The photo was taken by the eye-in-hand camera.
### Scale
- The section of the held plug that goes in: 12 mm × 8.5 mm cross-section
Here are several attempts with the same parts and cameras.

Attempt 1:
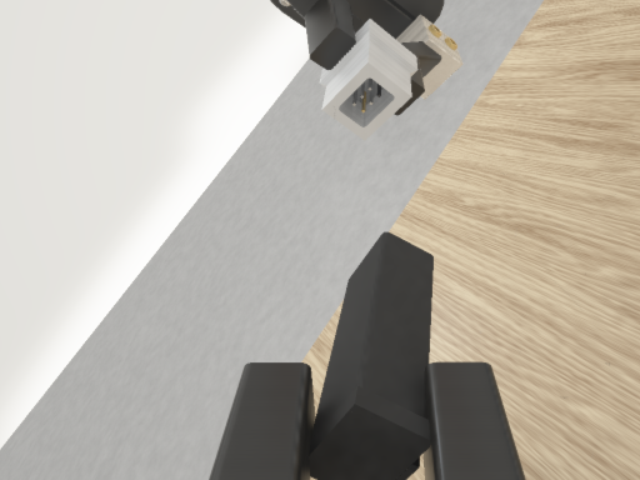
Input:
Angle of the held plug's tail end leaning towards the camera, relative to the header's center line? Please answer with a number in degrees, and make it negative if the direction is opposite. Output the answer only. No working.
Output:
5

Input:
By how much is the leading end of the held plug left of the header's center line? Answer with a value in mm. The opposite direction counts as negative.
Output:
-5.4

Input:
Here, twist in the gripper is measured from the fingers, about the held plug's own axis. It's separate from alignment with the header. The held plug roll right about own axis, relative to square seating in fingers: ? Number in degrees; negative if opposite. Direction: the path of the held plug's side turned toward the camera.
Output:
28

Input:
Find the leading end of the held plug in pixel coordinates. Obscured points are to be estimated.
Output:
[390, 268]

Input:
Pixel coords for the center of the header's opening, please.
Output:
[366, 103]

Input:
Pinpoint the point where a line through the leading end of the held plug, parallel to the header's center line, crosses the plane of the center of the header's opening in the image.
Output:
[389, 77]

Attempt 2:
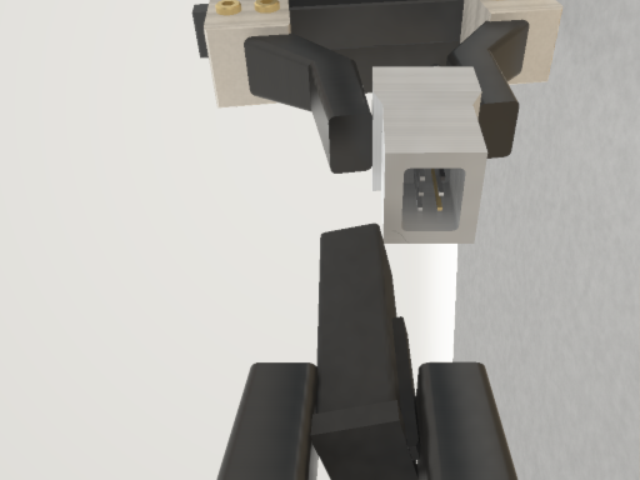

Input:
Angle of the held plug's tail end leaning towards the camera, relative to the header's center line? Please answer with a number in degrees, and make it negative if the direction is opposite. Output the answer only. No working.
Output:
0

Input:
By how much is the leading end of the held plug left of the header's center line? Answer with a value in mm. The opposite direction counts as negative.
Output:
11.5

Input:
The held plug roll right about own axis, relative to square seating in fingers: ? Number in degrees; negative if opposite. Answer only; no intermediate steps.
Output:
-11

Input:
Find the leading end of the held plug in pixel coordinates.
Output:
[357, 255]

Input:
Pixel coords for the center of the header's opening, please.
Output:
[432, 200]

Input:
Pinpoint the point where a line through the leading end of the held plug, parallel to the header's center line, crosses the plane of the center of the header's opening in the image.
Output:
[357, 232]

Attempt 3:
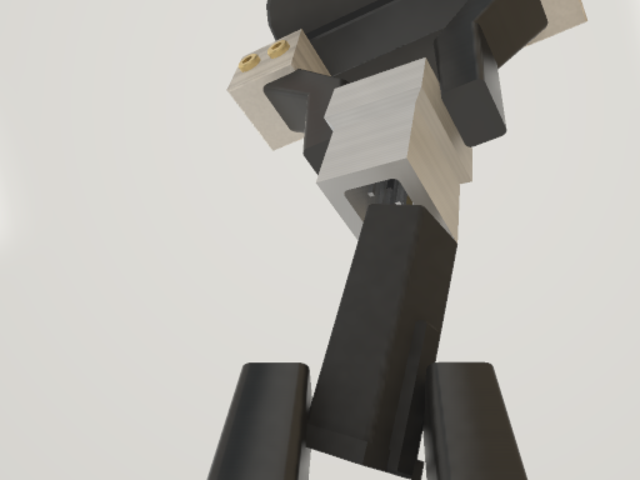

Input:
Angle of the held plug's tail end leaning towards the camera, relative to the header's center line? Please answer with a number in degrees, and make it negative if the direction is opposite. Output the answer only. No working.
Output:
-20

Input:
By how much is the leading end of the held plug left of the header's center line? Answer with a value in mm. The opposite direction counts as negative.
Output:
-3.8

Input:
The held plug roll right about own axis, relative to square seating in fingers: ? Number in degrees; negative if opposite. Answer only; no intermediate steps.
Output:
-30

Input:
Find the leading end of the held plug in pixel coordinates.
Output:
[414, 223]

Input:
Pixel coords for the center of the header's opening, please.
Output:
[388, 213]

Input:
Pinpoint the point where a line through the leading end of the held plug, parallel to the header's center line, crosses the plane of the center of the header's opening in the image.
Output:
[417, 202]

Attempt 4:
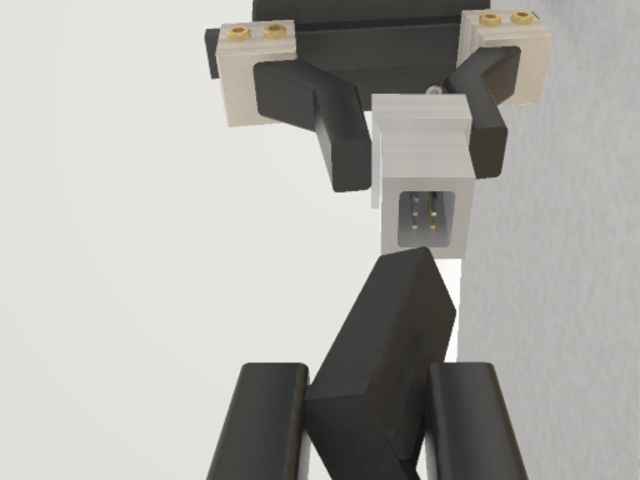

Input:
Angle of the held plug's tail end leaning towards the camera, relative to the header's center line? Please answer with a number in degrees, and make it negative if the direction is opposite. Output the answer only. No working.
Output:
14

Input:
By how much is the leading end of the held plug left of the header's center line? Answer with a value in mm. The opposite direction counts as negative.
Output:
2.2

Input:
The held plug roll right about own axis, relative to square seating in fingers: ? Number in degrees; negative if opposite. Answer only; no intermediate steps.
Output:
-25

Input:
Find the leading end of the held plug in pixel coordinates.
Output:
[417, 284]

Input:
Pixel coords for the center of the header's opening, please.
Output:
[425, 220]

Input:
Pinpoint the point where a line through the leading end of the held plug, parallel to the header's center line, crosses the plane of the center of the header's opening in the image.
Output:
[413, 234]

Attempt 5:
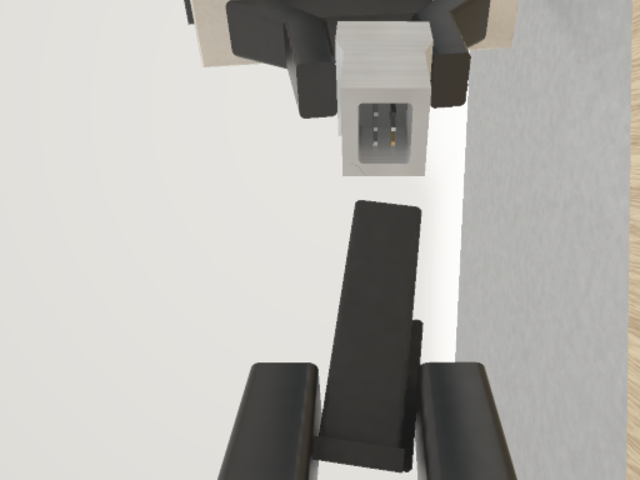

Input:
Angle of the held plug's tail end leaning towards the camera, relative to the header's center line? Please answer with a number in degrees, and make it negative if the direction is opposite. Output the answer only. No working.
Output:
-25

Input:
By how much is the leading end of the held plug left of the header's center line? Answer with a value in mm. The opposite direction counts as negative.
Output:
0.0

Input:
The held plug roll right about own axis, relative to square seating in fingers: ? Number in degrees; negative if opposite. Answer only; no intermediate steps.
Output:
-1

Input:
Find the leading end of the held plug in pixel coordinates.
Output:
[387, 219]

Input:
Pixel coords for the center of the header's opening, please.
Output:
[384, 134]

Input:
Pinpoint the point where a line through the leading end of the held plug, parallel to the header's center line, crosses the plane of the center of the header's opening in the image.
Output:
[384, 134]

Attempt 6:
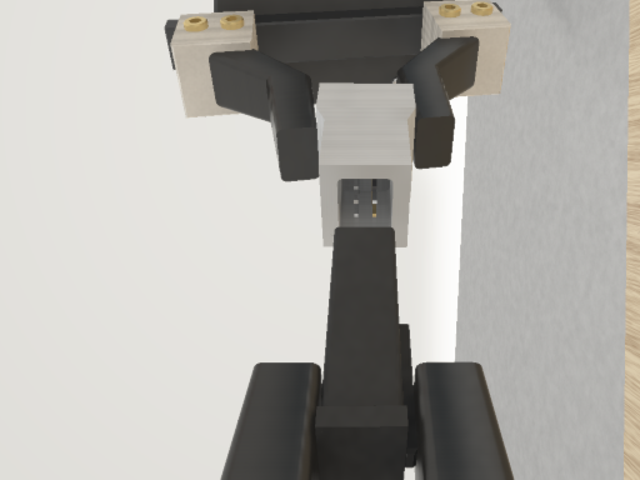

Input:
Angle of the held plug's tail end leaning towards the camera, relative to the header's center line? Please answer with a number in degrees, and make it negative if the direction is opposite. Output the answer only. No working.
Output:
0

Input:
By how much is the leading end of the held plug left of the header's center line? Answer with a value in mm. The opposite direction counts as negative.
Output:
0.0

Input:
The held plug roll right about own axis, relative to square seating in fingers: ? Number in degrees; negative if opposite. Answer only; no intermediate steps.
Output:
0

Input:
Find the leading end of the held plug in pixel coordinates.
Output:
[364, 255]

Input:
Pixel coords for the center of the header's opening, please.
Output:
[365, 208]

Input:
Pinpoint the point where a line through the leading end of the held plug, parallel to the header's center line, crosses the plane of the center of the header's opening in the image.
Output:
[365, 208]

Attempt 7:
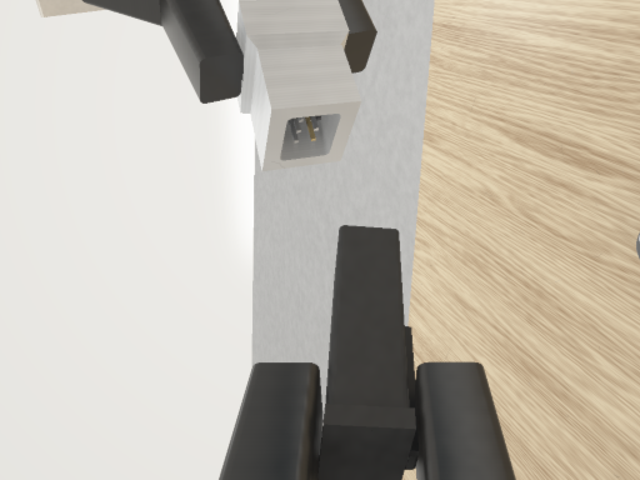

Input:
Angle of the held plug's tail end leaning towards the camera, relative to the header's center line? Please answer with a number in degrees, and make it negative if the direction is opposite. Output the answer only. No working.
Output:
25

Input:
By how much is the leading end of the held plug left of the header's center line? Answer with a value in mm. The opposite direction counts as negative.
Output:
-3.3

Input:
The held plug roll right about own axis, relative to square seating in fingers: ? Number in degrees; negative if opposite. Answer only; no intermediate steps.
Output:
6

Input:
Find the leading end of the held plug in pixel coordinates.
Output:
[365, 255]

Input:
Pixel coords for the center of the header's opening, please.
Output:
[309, 138]

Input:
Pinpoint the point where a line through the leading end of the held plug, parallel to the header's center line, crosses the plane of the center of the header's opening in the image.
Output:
[330, 135]

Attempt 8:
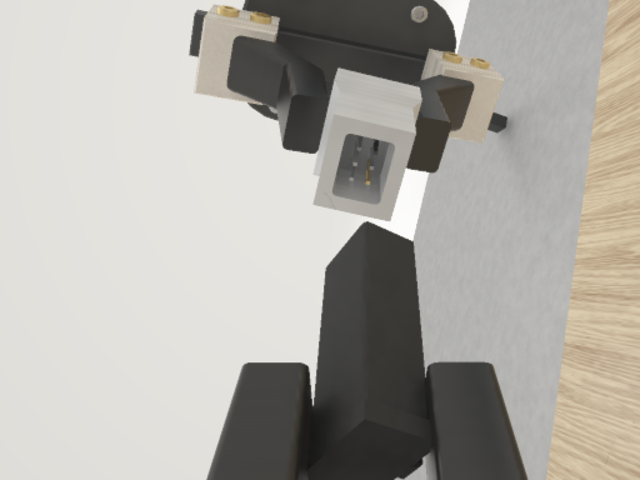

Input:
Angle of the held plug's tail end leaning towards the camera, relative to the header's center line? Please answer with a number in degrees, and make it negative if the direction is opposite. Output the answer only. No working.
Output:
-13

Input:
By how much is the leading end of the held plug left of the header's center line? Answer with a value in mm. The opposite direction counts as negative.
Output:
-1.9

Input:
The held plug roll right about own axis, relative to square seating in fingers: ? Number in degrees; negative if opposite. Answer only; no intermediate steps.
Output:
31

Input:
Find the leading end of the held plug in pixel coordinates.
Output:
[368, 255]

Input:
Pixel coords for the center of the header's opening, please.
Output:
[363, 170]

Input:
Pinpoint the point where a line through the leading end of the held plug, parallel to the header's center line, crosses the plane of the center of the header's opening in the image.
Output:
[372, 195]
